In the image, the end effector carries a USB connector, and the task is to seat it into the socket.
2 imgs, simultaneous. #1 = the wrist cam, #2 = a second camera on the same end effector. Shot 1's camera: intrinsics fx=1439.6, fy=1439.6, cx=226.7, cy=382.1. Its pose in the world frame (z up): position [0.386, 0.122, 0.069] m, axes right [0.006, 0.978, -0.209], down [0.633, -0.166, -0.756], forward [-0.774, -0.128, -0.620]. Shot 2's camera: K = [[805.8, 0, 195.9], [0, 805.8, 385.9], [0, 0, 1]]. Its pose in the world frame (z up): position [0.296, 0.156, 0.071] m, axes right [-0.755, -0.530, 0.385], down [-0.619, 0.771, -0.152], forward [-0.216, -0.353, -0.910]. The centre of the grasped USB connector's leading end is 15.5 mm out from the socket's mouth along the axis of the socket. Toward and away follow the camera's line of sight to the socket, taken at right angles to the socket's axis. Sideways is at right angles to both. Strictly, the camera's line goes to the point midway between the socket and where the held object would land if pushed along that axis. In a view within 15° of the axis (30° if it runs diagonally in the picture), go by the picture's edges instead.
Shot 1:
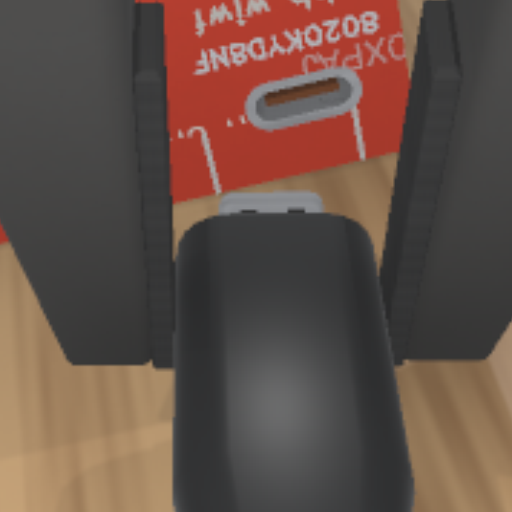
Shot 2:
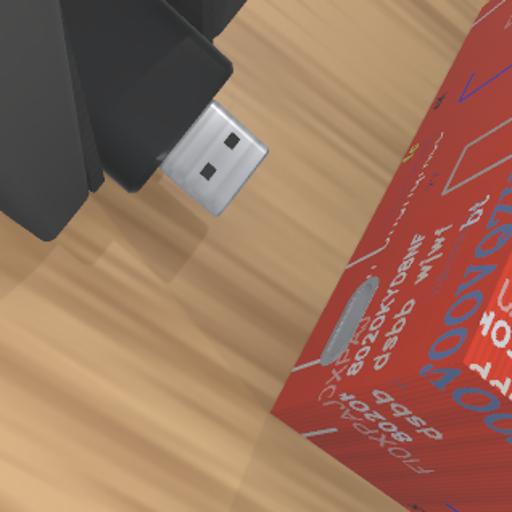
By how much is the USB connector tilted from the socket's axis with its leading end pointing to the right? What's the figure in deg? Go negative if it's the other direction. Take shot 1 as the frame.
4

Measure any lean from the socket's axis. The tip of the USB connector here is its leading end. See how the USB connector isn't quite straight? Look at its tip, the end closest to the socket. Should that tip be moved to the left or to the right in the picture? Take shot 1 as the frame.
Left

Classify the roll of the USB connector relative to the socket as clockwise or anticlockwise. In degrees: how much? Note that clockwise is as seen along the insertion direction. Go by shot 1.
Clockwise, 12°

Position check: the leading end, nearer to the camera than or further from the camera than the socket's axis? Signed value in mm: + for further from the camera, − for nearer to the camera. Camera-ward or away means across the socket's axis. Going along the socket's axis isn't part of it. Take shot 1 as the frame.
0

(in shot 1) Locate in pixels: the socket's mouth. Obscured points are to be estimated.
(303, 98)

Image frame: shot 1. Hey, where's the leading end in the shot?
(270, 203)

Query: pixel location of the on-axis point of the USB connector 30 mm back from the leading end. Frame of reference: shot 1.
(290, 456)

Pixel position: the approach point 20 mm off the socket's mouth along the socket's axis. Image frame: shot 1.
(337, 218)

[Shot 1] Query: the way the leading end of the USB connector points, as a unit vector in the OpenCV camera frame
[-0.02, -0.63, 0.77]

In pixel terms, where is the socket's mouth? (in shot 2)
(349, 320)

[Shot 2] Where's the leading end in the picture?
(243, 184)

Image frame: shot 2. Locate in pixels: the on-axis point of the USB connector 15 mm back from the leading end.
(115, 71)

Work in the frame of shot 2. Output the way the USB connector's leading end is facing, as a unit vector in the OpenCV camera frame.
[0.76, 0.61, 0.22]

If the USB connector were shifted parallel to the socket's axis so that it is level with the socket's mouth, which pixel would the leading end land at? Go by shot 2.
(368, 282)

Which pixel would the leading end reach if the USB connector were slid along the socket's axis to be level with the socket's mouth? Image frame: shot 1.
(251, 112)

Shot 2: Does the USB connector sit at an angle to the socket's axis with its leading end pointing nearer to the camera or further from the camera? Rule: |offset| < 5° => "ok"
ok

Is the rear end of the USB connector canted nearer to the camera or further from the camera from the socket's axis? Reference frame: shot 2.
Further
